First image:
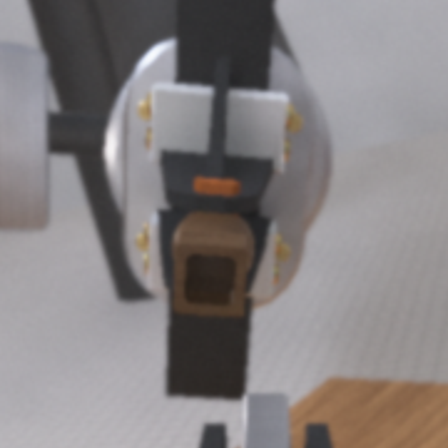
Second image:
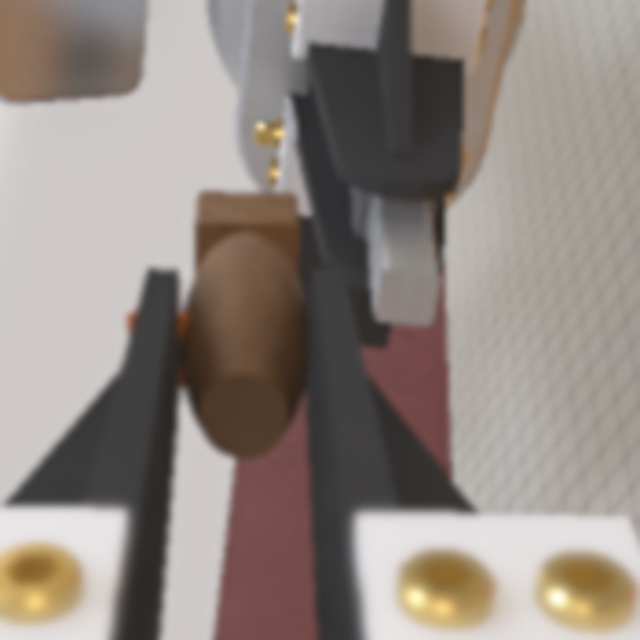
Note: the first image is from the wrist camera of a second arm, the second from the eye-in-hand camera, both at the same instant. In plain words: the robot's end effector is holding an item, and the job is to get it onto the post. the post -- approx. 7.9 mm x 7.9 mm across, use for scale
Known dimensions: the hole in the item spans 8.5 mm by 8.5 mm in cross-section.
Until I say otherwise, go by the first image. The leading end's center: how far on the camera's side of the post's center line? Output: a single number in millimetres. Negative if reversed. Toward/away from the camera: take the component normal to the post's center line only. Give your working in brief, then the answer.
The first image: leading end at (210, 280), post at (265, 413)
The second image: leading end at (246, 236), post at (407, 297)
Let g be the gap along the axis, d the offset away from the first image's camera, and s the offset to the right in the first image
s ≈ -11.2 mm
In the first image it looks 22.4 mm out along the axis: 0.43 g - 0.9 d - 0.08 s = 22.4
In the second image it looks -10.0 mm out along the axis: 0.48 g + 0.16 d + 0.86 s = -10.0
Solving: g = 6.2 mm, d = -20.9 mm
Answer: 20.9
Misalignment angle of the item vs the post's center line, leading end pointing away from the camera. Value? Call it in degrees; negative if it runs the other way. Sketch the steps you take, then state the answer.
Leading end at (210, 280)
30 mm back along its center line: (214, 241)
If it were straight, that would be at (218, 236)
The difference has a component of 5.9 px away from the camera
At about 5.06 px/mm, that's 5.9 / 5.06 = 1.2 mm
Its tail end leans asin(1.2 / 30) = 2° that way, so its leading end points towards the camera
Answer: -2
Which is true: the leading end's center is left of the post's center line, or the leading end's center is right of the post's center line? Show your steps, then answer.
Leading end at (210, 280), post at (265, 413)
Gap along the axis ≈ 6.4 mm
Pushed straight on, it lands at (208, 292)
Its miss has a component of 66.8 px left
Scale that way ≈ 5.96 px/mm
Offset = 66.8 / 5.96 = 11.2 mm
Answer: left
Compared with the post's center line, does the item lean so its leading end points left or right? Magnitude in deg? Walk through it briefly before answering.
Leading end at (210, 280)
30 mm back along its center line: (214, 241)
If it were straight, that would be at (218, 236)
The difference has a component of 3.9 px left
At about 5.05 px/mm, that's 3.9 / 5.05 = 0.8 mm
Its tail end leans asin(0.8 / 30) = 2° that way, so its leading end points right
Answer: right, 2°
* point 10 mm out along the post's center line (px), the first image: (265, 390)
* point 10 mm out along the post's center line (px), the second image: (412, 336)
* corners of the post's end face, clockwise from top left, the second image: (381, 267), (442, 274), (431, 327), (372, 320)
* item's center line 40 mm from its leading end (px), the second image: (243, 410)
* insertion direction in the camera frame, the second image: [0.03, -0.52, 0.85]
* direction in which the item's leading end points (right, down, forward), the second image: [-0.01, -0.50, 0.86]
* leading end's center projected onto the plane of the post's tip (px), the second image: (248, 214)
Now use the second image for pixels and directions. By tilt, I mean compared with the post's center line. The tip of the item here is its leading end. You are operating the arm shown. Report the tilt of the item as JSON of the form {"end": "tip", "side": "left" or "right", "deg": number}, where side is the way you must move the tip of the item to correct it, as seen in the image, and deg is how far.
{"end": "tip", "side": "right", "deg": 2}
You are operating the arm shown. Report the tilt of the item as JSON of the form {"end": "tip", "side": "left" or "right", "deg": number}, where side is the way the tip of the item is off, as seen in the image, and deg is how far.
{"end": "tip", "side": "left", "deg": 2}
